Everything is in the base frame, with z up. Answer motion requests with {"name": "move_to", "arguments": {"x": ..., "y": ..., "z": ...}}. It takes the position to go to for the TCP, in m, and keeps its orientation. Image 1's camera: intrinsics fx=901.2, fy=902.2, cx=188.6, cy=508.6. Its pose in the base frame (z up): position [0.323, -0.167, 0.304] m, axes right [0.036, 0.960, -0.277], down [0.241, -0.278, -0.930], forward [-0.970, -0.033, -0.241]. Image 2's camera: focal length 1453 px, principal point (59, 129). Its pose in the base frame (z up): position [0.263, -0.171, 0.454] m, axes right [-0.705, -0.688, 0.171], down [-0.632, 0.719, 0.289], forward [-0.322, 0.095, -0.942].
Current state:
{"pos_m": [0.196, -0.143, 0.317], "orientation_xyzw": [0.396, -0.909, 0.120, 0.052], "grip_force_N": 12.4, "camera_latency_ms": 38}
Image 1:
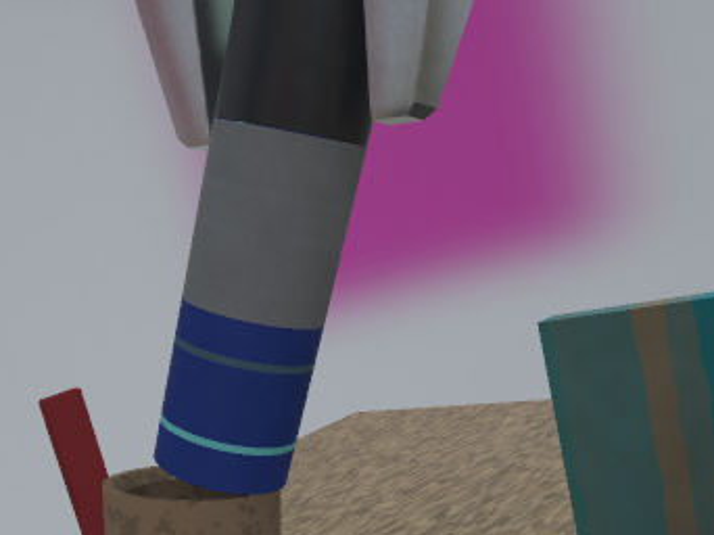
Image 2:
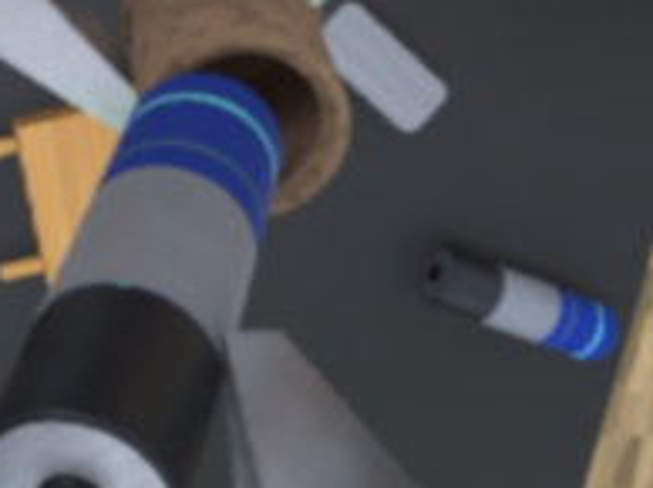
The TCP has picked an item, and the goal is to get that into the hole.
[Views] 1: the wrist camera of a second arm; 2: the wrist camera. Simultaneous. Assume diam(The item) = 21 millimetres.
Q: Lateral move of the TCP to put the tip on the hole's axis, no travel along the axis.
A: {"name": "move_to", "arguments": {"x": 0.192, "y": -0.147, "z": 0.318}}
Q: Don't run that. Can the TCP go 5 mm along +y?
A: {"name": "move_to", "arguments": {"x": 0.196, "y": -0.138, "z": 0.317}}
